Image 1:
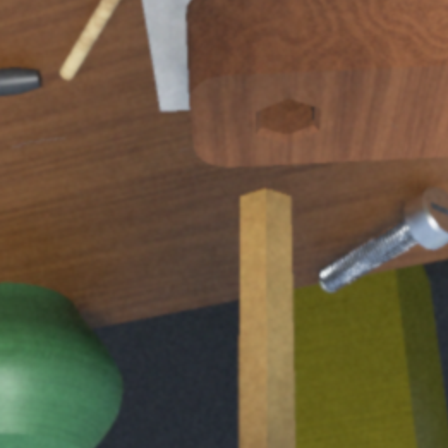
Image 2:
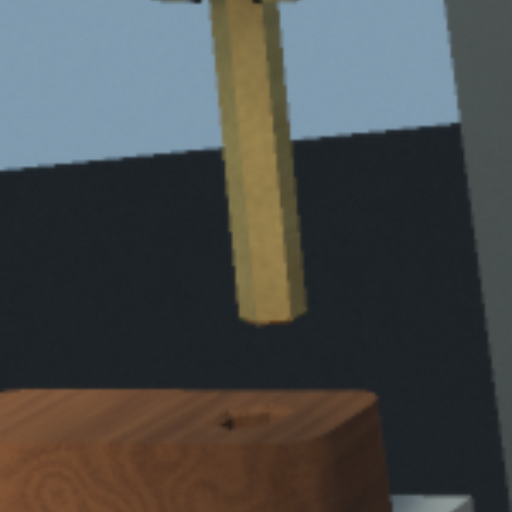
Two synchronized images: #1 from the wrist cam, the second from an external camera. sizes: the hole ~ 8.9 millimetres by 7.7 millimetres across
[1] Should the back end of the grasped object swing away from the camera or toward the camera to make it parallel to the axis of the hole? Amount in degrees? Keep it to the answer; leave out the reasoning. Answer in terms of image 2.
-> Away, 1°
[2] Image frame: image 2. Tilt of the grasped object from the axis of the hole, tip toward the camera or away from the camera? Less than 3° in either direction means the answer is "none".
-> none
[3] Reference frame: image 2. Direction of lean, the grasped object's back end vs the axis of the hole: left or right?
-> Right
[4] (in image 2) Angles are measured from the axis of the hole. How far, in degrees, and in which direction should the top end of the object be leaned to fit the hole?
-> 3° to the left
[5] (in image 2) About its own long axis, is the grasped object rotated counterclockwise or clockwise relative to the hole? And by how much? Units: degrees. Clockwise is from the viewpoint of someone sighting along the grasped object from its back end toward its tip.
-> 0°
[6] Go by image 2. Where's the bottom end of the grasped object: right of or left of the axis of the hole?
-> Right
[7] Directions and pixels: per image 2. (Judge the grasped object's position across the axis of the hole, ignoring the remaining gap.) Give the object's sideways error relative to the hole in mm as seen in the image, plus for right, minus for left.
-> +4 mm
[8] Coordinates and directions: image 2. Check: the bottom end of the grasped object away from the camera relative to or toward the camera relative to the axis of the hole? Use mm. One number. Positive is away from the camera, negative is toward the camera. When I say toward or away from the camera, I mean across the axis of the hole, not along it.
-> 0
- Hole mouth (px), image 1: (288, 121)
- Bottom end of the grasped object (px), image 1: (265, 201)
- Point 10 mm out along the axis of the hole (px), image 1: (292, 180)
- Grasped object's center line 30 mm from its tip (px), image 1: (267, 399)
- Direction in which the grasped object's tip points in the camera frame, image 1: [-0.01, -0.93, 0.38]
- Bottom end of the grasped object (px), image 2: (273, 317)
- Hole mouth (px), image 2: (250, 416)
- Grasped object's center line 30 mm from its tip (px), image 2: (250, 75)
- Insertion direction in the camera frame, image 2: [0.14, 0.96, 0.22]
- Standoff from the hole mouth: 12 mm
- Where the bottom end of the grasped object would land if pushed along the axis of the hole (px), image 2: (287, 411)
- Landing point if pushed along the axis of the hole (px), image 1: (260, 131)
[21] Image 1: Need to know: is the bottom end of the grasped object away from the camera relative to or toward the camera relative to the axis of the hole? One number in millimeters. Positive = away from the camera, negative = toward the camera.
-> 2
